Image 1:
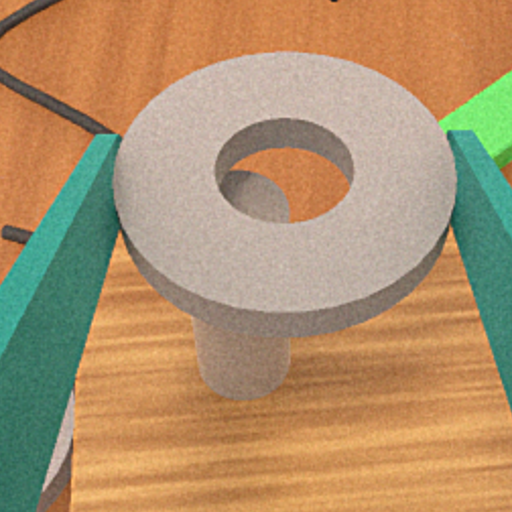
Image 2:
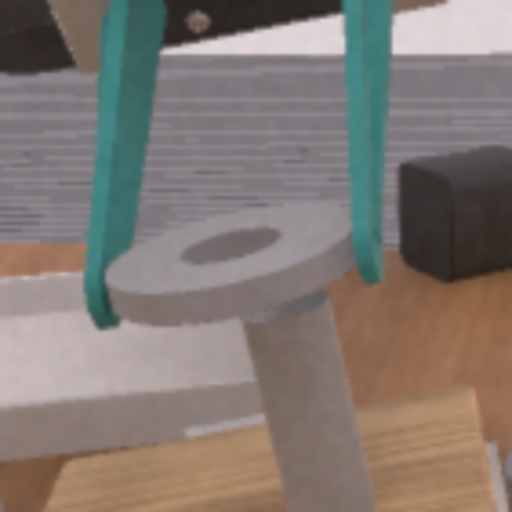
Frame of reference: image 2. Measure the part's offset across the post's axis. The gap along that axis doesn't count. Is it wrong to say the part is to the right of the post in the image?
Yes

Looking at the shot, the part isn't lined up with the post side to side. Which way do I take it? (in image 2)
Right

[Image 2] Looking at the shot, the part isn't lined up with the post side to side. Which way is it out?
Left

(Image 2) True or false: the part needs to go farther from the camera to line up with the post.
False
